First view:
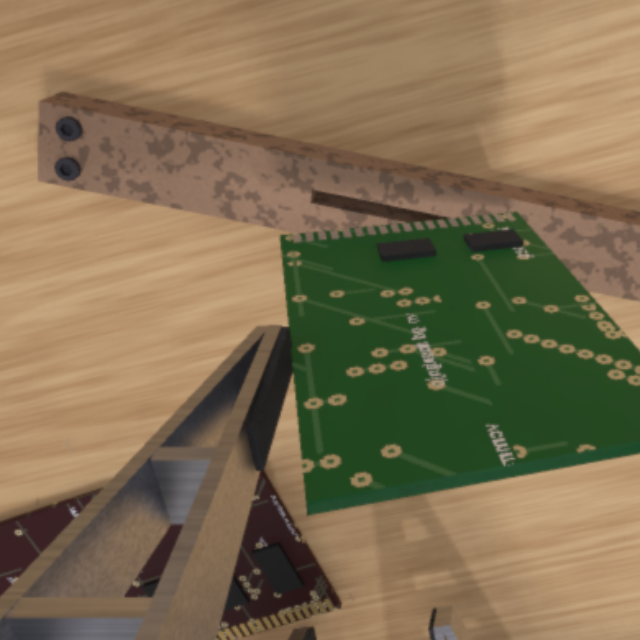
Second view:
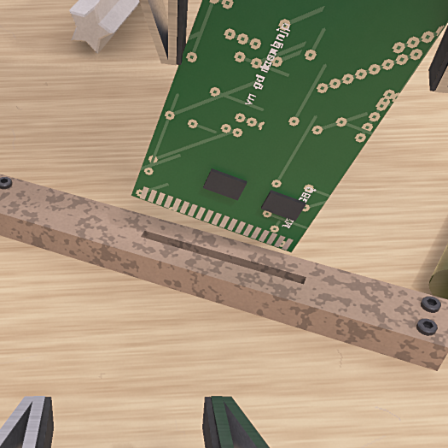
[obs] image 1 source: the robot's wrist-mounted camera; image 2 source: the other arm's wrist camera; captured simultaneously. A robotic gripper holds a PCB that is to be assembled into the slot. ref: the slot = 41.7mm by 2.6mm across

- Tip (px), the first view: (402, 226)
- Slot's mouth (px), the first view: (425, 219)
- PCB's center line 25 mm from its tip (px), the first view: (434, 291)
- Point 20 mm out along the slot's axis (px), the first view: (416, 265)
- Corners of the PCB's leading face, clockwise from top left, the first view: (280, 234), (516, 211), (515, 219), (281, 243)
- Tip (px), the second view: (212, 222)
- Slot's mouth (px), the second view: (220, 256)
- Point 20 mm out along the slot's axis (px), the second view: (230, 190)
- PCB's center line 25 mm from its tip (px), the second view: (255, 139)
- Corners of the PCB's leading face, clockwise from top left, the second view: (132, 192), (290, 248), (290, 253), (131, 196)
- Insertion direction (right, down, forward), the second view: [0.00, 0.67, 0.74]
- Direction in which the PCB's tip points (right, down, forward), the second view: [-0.26, 0.60, 0.76]
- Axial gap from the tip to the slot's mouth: 8.5 mm
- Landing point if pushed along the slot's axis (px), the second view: (208, 249)
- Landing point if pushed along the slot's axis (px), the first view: (407, 209)
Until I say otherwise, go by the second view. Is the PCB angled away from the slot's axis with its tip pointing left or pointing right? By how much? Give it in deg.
16 deg left
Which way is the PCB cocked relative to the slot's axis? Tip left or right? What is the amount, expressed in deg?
16 deg left
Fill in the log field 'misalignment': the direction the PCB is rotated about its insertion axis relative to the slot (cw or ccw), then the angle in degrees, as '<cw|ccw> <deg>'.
ccw 12
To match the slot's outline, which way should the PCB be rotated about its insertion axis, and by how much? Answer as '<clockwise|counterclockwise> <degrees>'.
clockwise 12
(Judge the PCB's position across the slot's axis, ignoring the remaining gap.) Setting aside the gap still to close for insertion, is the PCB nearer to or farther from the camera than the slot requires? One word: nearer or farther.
farther
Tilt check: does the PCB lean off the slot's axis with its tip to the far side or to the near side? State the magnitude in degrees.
1 deg to the far side
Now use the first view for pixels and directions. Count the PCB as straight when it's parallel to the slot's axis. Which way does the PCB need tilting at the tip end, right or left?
Right
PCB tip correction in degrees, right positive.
15
